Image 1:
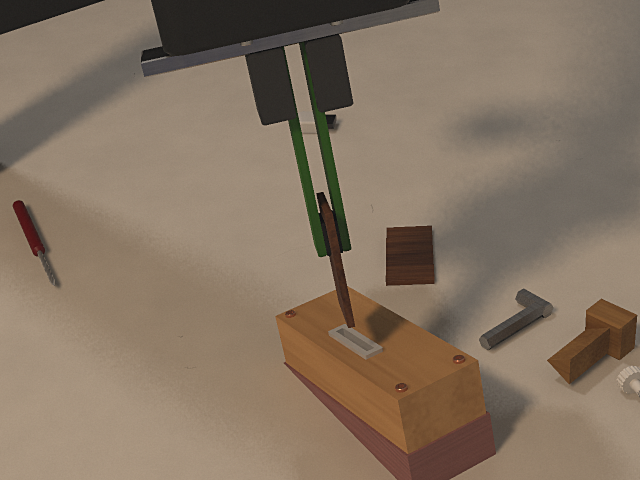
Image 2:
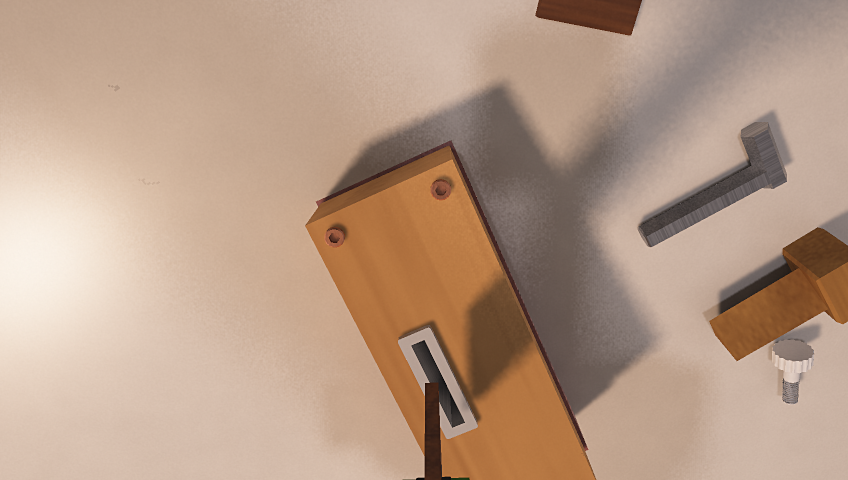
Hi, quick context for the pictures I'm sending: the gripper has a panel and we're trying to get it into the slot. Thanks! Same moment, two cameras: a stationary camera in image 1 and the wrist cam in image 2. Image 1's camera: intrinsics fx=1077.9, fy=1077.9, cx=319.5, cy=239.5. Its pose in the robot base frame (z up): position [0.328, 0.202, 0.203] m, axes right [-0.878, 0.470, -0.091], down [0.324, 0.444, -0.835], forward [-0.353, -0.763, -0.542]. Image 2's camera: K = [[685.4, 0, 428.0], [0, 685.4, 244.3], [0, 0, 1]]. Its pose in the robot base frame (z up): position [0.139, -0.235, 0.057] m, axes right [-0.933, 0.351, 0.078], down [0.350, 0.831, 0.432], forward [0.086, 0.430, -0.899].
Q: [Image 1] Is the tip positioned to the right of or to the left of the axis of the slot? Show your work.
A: Tip at (346, 314), slot at (354, 339)
Gap along the axis ≈ 14.8 mm
Pushed straight in, it lands at (353, 344)
Its miss has a component of 2.7 px to the left
Scale that way ≈ 2.32 px/mm
Offset = 2.7 / 2.32 = 1.2 mm
Answer: Left

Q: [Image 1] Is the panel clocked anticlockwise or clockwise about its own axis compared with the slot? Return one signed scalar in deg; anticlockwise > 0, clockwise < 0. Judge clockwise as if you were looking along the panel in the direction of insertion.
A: -22

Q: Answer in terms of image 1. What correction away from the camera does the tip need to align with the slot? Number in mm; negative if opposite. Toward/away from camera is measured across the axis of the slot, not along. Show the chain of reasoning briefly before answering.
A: Image 1: tip at (346, 314), slot at (354, 339)
Image 2: tip at (433, 429), slot at (438, 384)
Let g be the gap along the axis, d the offset away from image 1's camera, and s the offset to the right in image 1
s ≈ -1.2 mm
In image 1 it looks 10.9 mm out along the axis: 0.88 g + 0.48 d = 10.9
In image 2 it looks 10.6 mm out along the axis: 0.46 g - 0.89 d + 0.06 s = 10.6
Solving: g = 14.8 mm, d = -4.4 mm
Answer: 4.4

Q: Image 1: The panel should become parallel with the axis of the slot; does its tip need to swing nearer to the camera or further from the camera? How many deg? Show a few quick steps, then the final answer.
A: If it were straight, the panel would be seen about 63° from end-on
It's seen about 63° from end-on
Its tail end leans 63 - 63 = 0°
Answer: 0 degrees
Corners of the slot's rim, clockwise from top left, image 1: (335, 331), (343, 327), (374, 347), (366, 351)
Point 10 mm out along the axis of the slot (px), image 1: (350, 319)
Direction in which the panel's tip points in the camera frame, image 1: [0.19, 0.90, 0.39]
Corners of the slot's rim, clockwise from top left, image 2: (410, 345), (424, 339), (465, 422), (452, 427)
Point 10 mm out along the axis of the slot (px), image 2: (439, 403)
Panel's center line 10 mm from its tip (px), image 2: (434, 453)
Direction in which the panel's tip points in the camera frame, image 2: [0.00, -0.27, 0.96]
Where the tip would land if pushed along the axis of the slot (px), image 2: (433, 399)

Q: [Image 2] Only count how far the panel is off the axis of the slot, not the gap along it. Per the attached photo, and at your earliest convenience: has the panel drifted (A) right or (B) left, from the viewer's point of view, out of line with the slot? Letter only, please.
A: B
